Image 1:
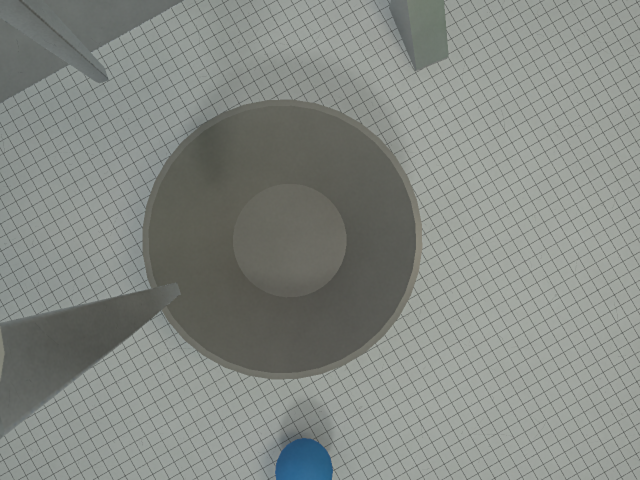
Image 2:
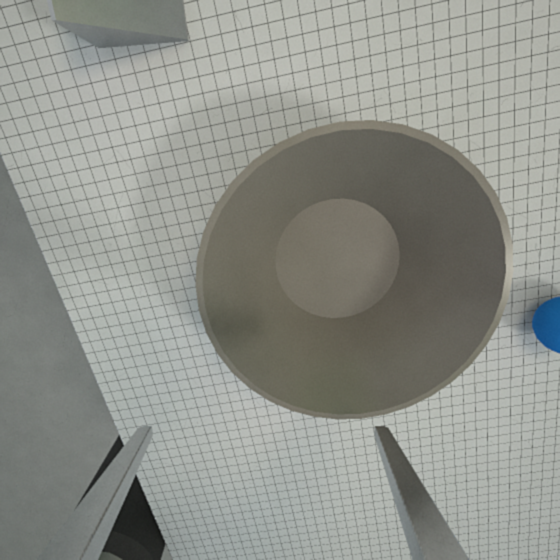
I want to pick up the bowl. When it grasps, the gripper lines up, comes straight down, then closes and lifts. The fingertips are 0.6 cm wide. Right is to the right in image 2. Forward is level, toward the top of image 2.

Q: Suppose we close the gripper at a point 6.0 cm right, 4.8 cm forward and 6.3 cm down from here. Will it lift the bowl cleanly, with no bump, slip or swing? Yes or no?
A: No
